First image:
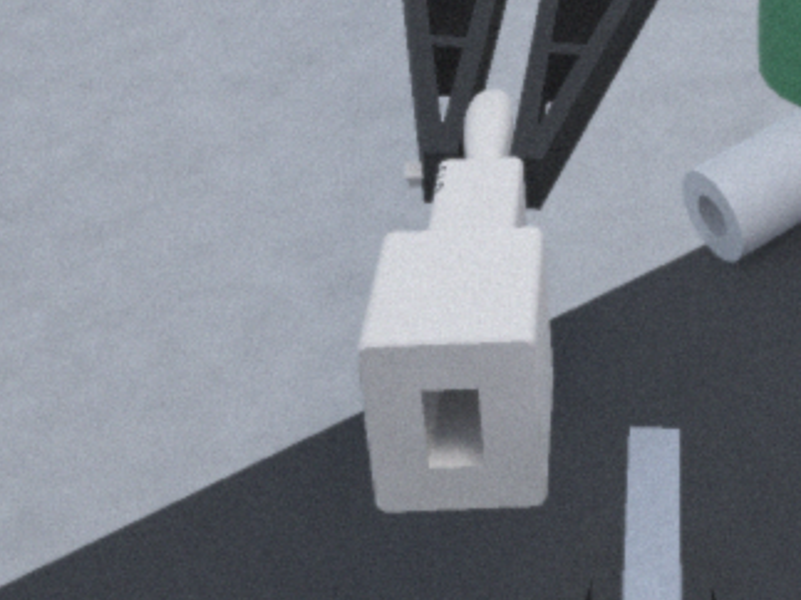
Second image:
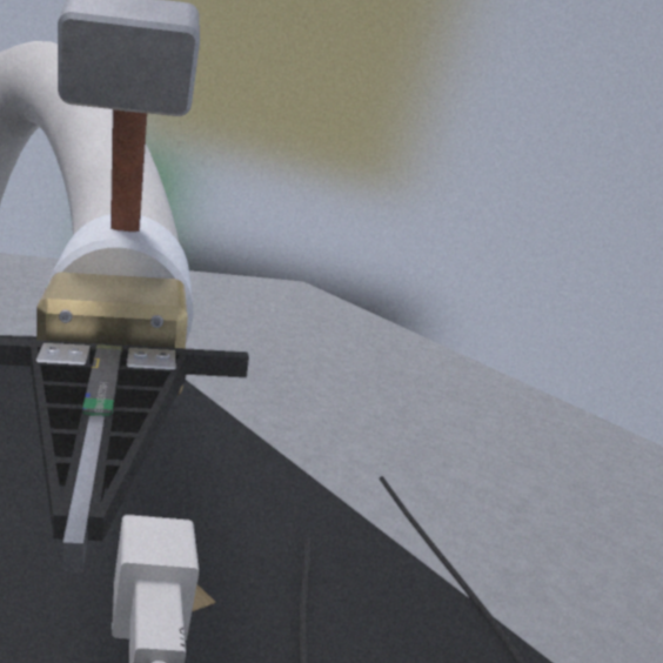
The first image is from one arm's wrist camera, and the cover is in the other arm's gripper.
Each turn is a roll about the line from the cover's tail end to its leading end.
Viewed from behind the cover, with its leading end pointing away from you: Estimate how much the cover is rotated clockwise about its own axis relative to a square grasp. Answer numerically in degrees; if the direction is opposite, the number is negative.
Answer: 5
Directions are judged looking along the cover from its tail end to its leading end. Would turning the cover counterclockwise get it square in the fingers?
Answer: yes
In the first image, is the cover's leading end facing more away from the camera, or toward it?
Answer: toward
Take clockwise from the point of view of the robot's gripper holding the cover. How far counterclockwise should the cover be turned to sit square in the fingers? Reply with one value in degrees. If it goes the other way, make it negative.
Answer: 5
